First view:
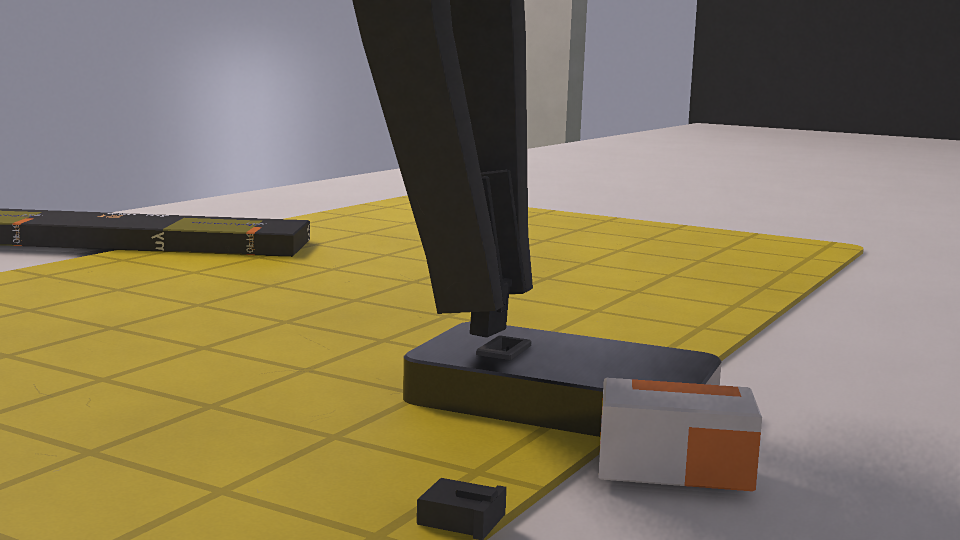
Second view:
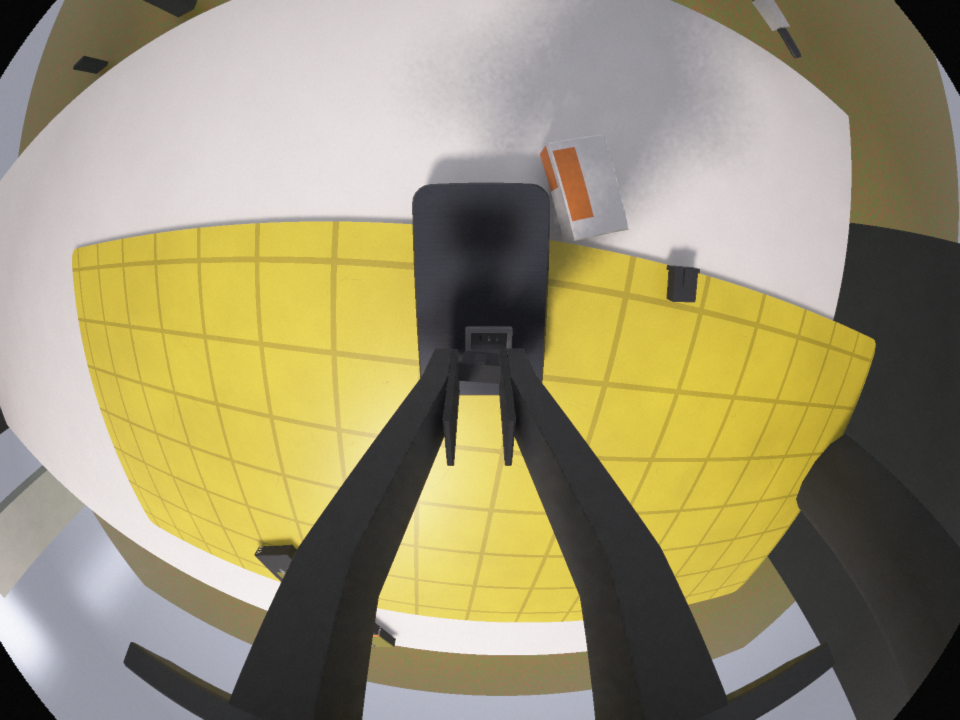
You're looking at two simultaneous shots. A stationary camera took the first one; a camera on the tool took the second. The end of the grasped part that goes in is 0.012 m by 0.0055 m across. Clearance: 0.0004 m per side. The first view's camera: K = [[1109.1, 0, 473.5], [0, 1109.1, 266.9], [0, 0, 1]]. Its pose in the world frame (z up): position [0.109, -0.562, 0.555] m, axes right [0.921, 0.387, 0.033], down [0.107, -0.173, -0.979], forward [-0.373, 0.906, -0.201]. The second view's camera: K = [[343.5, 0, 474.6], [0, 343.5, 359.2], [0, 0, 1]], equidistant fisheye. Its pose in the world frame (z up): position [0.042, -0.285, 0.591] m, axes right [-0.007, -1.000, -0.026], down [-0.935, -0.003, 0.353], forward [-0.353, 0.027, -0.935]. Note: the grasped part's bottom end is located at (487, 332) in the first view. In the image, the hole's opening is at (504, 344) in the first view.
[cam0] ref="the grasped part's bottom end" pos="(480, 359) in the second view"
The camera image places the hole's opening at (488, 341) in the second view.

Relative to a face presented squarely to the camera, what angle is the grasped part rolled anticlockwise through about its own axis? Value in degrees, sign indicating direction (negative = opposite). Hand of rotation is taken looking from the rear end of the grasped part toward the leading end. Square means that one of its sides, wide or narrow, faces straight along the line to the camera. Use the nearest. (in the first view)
-25

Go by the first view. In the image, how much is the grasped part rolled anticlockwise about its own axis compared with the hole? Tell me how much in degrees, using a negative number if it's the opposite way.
-4

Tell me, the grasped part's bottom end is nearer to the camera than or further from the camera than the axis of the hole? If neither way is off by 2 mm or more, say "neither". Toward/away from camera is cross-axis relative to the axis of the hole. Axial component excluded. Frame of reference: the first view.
Further

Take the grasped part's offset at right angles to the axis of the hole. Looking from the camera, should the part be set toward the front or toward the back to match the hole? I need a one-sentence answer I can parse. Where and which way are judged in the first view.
It should be set toward the front.

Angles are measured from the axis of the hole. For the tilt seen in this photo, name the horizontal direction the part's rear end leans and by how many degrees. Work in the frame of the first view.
Right, 2°

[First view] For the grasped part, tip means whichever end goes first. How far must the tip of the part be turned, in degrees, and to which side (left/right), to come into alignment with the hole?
2 degrees, right

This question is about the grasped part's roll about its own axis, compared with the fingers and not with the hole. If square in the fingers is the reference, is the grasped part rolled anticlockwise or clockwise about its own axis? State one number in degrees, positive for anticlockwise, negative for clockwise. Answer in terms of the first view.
-4

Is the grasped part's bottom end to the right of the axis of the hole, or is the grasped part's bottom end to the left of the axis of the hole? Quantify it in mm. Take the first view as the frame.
4.6 mm left

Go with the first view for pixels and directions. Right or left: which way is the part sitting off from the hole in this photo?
left

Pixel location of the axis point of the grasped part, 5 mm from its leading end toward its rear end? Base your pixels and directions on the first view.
(489, 314)

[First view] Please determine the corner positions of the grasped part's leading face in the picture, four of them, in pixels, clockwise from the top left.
(469, 334), (488, 326), (506, 329), (487, 338)

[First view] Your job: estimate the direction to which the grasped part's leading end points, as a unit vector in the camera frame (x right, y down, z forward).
[-0.07, 0.98, 0.19]

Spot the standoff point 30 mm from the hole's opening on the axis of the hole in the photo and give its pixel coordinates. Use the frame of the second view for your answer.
(490, 374)

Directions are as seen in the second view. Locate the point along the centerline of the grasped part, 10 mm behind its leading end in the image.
(479, 368)

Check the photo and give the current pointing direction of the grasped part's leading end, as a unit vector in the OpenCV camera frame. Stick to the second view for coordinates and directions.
[0.05, -0.32, 0.95]

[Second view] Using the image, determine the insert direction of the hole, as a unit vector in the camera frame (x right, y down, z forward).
[0.03, -0.35, 0.94]

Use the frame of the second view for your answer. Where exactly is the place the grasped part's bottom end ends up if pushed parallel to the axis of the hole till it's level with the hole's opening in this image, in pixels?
(480, 357)

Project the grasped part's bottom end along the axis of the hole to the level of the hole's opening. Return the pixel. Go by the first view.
(487, 338)

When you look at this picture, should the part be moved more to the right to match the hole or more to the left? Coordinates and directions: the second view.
right

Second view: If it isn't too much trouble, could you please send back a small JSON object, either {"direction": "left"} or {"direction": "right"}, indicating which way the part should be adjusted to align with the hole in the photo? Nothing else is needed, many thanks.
{"direction": "right"}
